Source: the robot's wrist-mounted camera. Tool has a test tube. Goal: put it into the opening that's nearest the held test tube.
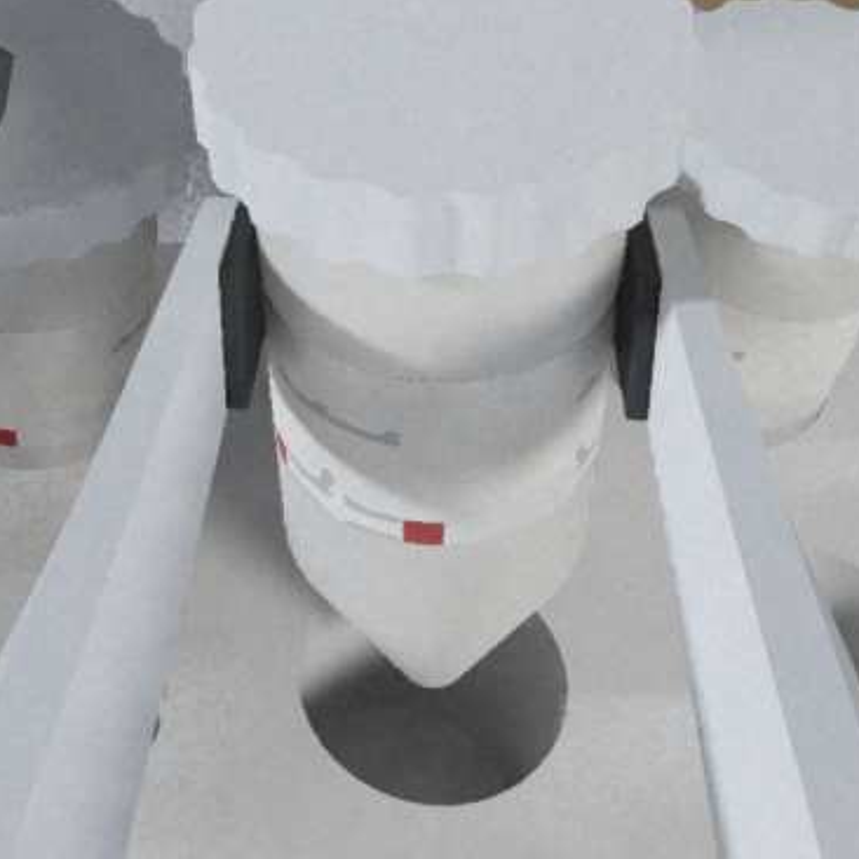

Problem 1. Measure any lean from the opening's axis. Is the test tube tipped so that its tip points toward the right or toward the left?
Its tip points toward the right.
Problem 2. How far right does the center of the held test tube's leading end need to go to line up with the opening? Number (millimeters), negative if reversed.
+1
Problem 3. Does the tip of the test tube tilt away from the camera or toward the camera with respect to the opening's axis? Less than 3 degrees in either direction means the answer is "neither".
neither
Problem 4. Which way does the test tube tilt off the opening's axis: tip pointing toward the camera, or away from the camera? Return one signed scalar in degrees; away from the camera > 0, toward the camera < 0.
-1
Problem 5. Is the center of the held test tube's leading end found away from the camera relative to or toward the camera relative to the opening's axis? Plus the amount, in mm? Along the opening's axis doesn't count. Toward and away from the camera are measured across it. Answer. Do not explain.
Away, 1 mm
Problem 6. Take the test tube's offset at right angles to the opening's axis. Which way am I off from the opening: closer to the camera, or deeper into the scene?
Deeper into the scene.
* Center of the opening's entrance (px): (433, 675)
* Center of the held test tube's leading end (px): (432, 657)
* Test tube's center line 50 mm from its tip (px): (438, 320)
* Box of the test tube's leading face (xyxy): [399, 629, 466, 687]
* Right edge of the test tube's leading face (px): (465, 664)
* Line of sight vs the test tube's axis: 32 degrees
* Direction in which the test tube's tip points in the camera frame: [0.02, 0.71, 0.71]
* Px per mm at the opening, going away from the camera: 8.5
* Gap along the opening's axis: 2 mm
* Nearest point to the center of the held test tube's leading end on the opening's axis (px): (435, 666)
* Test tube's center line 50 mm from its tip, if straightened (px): (515, 348)
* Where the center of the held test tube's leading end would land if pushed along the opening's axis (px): (430, 667)
